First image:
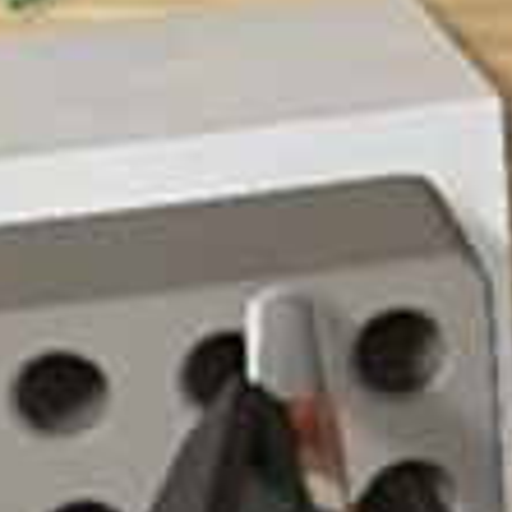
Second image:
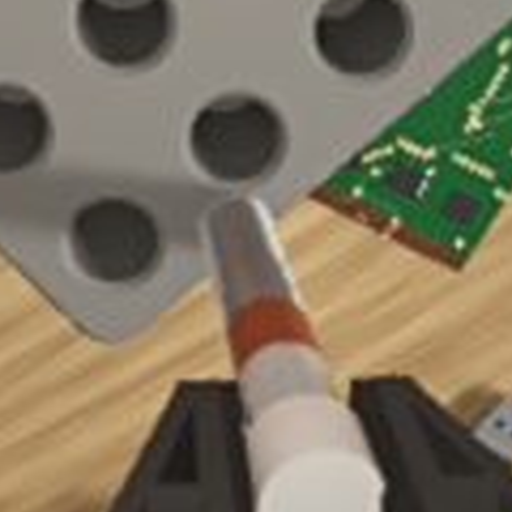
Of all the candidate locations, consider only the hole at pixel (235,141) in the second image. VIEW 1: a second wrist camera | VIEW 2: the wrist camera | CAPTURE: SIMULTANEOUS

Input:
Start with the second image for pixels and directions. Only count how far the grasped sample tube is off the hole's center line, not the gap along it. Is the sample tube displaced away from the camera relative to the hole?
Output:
Yes
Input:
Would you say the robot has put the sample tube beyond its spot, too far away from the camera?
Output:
Yes
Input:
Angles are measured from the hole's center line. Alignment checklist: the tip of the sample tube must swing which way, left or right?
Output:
right
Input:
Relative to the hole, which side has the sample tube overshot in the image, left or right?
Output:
Left
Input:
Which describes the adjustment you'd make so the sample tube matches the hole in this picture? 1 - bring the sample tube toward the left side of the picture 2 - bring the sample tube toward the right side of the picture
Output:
2
